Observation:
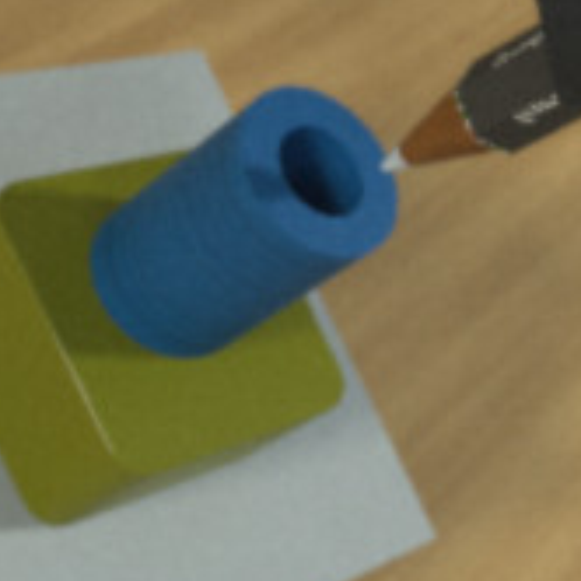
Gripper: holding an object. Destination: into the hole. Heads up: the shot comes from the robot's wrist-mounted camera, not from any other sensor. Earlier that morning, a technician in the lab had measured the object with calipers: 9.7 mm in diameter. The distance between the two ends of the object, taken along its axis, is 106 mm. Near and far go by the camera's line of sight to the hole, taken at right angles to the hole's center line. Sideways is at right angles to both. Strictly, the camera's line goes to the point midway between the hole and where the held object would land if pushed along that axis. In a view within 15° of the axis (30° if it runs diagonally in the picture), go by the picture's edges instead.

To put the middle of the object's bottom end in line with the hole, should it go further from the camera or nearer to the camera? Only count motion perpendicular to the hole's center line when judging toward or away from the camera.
Nearer
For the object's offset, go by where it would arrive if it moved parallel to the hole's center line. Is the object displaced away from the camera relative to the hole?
Yes
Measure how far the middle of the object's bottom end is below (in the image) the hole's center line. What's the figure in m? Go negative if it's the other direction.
0.0033
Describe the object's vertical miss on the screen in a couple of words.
Too far down
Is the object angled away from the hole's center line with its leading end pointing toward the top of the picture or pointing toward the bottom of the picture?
Up
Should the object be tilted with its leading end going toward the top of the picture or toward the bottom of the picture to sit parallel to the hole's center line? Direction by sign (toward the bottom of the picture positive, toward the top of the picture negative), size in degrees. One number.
4.1
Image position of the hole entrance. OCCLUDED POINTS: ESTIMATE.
(321, 171)
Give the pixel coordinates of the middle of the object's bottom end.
(384, 167)
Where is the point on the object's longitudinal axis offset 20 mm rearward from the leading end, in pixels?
(512, 97)
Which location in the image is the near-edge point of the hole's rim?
(292, 191)
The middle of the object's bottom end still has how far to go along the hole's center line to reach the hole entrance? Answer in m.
0.0064 m
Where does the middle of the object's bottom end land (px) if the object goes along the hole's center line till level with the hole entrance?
(348, 192)
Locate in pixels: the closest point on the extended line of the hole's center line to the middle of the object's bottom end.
(357, 145)
